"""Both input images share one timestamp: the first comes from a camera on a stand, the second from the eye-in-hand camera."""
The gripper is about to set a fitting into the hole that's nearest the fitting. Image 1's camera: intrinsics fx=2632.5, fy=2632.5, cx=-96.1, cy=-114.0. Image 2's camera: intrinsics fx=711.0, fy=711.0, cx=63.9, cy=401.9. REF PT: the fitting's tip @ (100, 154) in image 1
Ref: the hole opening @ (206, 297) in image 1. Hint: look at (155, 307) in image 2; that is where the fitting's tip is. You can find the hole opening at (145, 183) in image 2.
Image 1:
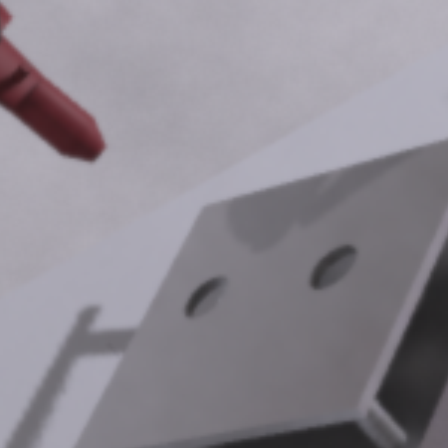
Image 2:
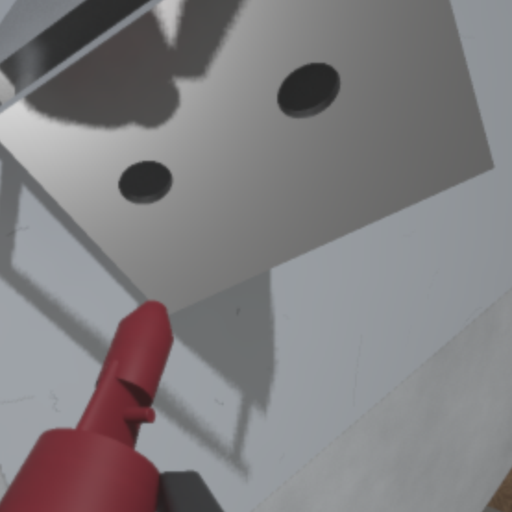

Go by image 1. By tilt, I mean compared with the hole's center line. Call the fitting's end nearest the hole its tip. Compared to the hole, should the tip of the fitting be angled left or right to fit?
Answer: Left.
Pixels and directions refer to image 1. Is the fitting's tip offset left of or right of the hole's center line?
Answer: right
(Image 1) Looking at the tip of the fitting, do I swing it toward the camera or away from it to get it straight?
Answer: Away
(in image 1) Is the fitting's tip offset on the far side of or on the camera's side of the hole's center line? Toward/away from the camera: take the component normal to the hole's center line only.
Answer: far side
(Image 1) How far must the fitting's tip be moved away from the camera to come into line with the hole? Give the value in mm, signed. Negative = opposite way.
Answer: -2
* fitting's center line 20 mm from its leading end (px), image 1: (18, 87)
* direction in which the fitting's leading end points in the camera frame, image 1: [0.77, 0.63, -0.09]
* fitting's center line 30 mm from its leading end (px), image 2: (97, 466)
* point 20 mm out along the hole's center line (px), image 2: (154, 255)
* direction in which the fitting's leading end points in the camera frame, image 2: [0.34, -0.84, 0.42]
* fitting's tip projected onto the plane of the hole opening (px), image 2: (139, 168)
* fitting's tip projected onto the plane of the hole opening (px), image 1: (216, 282)
